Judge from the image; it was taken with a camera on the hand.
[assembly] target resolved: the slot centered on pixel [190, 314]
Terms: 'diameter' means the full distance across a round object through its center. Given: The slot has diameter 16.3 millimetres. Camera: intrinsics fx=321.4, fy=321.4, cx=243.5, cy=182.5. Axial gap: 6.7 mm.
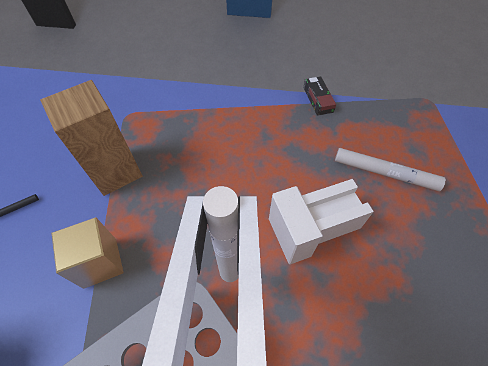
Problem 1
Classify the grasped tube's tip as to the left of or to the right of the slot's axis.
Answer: Right
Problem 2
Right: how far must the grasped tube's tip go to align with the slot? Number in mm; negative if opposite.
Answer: -26
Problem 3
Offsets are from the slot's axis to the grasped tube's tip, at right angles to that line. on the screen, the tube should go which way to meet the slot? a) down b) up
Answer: a
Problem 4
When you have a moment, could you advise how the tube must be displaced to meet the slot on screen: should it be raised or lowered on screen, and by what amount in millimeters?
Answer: Lowered, 26 mm
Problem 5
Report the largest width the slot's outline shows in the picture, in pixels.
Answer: 27
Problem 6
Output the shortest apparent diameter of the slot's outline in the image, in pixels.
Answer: 25
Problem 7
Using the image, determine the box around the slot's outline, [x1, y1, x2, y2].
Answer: [177, 301, 202, 328]
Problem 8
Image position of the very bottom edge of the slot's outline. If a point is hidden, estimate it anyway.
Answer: [189, 328]
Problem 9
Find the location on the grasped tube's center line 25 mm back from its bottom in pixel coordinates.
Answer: [228, 259]
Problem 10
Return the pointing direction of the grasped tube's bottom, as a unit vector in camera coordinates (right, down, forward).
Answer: [0.00, 0.52, 0.85]
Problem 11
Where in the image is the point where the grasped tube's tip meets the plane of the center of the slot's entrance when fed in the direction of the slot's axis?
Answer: [230, 274]
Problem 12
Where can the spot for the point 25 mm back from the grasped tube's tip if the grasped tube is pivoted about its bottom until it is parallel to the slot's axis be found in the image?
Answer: [228, 259]
